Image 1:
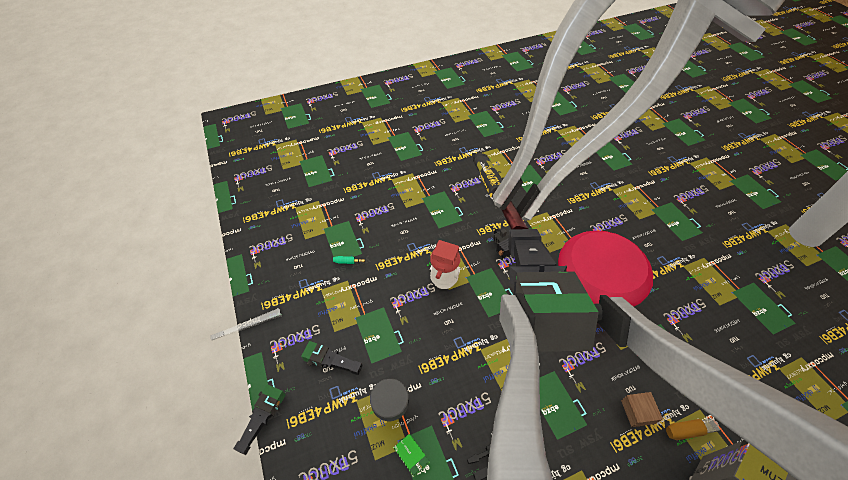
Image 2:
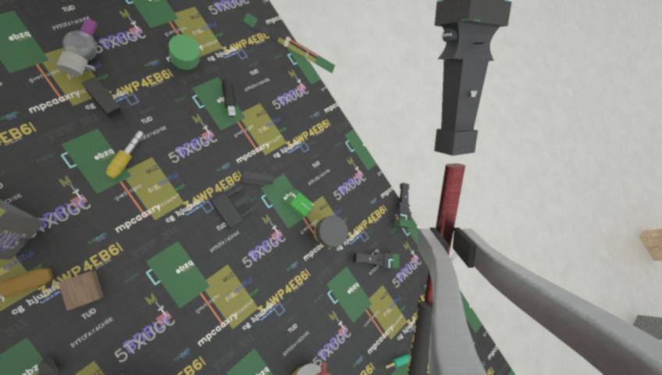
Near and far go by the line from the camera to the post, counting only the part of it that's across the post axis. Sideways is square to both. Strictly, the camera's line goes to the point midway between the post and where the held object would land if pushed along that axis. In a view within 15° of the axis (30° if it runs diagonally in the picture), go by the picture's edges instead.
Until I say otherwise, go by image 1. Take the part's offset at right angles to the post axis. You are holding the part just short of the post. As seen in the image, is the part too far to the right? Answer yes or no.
No
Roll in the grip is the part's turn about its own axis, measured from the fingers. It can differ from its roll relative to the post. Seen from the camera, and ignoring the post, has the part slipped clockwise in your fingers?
No
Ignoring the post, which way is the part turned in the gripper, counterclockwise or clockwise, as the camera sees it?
It's turned counterclockwise in the gripper.
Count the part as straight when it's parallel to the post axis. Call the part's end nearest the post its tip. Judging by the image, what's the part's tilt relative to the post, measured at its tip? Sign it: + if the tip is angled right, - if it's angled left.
2°
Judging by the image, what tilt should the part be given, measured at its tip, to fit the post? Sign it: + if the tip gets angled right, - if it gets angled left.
-2°
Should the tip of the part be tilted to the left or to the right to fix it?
The tip should be tilted to the left.
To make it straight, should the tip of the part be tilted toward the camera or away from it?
The tip should be tilted 2° away from the camera.
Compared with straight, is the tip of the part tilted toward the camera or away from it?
The tip is tilted 2° toward the camera.
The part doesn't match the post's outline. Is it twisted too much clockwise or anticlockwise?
anticlockwise
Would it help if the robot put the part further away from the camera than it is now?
No
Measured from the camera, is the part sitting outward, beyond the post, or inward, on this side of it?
Outward
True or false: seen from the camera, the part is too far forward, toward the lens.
False
